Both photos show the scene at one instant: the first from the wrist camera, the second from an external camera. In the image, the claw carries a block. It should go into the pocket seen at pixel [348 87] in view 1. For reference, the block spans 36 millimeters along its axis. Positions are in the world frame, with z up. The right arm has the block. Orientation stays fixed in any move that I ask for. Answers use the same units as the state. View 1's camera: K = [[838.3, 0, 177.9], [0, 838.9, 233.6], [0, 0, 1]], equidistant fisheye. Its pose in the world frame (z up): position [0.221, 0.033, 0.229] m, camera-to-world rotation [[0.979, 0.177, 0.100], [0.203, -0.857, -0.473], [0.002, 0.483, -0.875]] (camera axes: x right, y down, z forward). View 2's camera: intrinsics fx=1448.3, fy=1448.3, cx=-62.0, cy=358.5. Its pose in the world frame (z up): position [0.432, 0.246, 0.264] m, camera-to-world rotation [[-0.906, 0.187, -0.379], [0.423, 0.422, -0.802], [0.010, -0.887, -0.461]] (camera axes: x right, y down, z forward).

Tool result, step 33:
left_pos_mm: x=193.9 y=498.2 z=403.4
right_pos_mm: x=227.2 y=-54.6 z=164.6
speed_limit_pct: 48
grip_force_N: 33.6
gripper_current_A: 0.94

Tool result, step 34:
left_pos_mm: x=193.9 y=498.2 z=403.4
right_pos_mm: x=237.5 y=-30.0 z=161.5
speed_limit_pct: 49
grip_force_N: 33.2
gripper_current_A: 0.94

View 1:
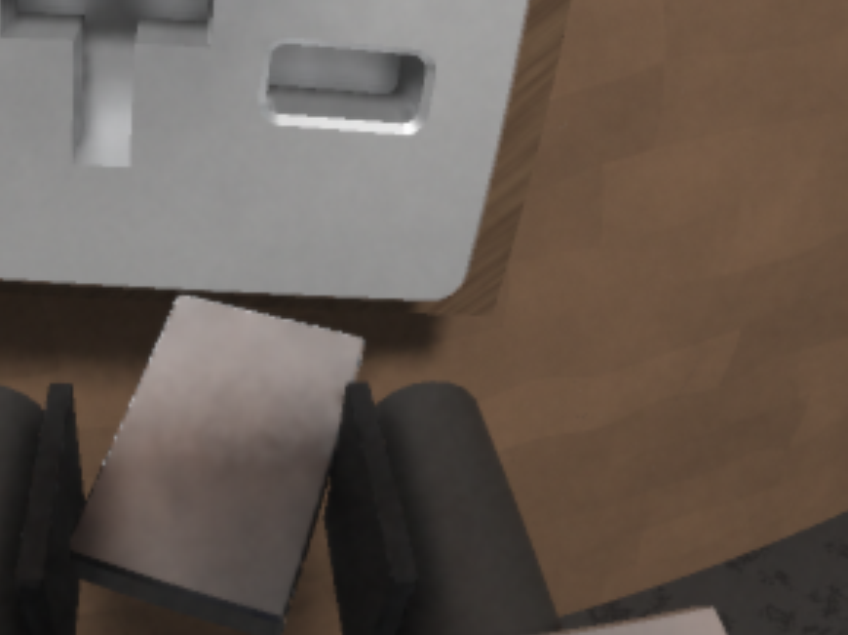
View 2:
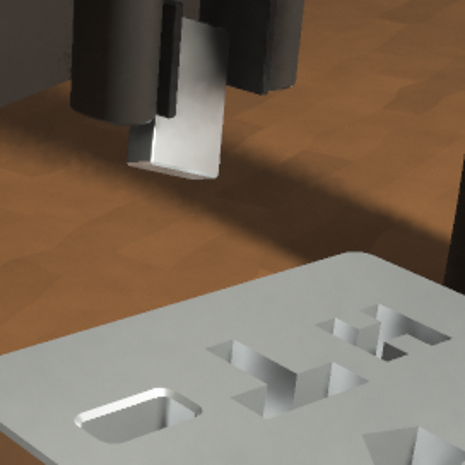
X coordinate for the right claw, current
237.5 mm
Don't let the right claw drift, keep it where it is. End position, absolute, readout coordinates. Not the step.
x=237.5 y=-30.0 z=161.5
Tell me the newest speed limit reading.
49%
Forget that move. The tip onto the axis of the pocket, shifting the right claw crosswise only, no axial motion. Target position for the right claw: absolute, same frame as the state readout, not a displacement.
x=252.8 y=-13.2 z=161.5
